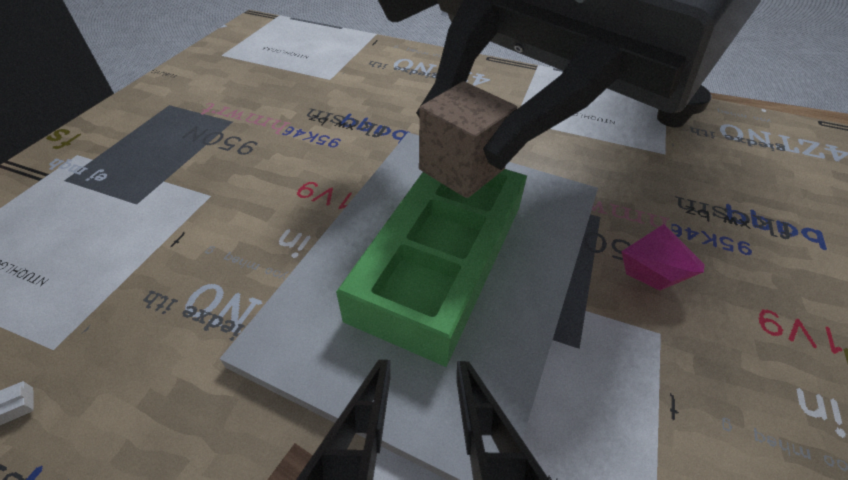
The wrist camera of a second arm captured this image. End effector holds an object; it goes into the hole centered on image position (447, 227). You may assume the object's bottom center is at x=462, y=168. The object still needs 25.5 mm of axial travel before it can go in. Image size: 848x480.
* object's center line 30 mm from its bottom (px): x=468, y=111
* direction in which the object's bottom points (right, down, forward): [-0.02, 0.66, 0.75]
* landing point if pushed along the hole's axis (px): x=457, y=208
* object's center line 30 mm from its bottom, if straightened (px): x=468, y=111

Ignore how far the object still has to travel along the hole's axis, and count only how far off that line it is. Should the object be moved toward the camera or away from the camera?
toward the camera

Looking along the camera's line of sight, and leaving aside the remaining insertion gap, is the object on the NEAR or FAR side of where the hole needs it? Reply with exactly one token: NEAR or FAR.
FAR

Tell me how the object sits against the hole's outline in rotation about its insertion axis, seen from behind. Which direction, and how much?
Clockwise, 18 degrees

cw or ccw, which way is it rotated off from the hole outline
cw

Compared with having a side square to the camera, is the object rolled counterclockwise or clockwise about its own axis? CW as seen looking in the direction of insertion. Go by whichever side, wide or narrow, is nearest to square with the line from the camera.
clockwise

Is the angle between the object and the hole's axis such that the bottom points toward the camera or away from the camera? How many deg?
0 degrees
